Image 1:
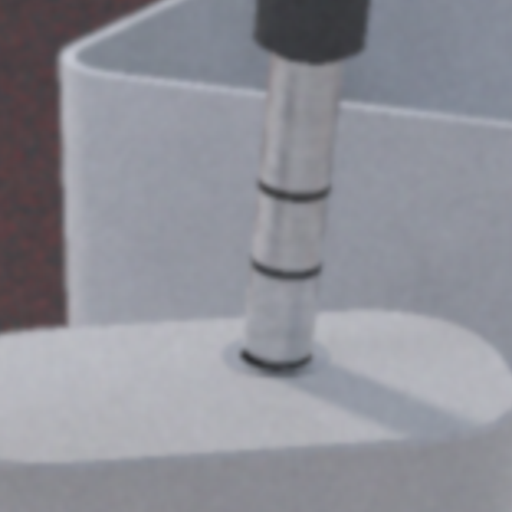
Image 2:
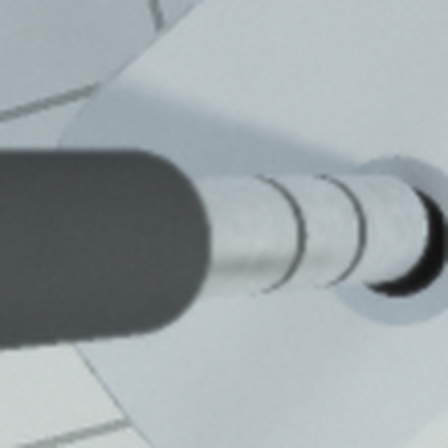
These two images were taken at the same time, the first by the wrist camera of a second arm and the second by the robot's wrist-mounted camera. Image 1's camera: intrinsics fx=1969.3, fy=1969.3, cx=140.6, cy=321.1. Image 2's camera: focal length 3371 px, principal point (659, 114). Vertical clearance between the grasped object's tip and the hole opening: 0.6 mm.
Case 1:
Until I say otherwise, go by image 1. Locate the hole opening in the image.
(276, 355)
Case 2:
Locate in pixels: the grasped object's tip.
(277, 354)
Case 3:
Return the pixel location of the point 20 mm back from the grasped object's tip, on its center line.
(297, 151)
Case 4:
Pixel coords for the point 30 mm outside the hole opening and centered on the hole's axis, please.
(280, 36)
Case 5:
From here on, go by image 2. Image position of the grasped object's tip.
(385, 227)
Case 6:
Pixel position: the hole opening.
(397, 240)
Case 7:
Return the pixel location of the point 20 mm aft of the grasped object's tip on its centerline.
(223, 237)
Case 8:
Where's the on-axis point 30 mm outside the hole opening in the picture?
(199, 276)
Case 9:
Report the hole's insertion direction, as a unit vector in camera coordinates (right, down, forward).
[0.26, -0.02, 0.97]
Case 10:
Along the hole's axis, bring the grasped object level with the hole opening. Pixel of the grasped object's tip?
(388, 227)
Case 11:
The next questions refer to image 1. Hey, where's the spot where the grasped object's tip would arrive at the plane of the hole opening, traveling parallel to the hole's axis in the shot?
(277, 360)
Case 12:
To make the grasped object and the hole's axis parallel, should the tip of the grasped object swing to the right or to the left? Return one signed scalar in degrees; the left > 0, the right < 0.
-4
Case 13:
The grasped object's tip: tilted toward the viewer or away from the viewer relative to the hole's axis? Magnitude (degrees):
Away, 4°
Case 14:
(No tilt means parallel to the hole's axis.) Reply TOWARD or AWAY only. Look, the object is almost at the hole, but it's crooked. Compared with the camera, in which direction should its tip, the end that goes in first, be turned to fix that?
TOWARD
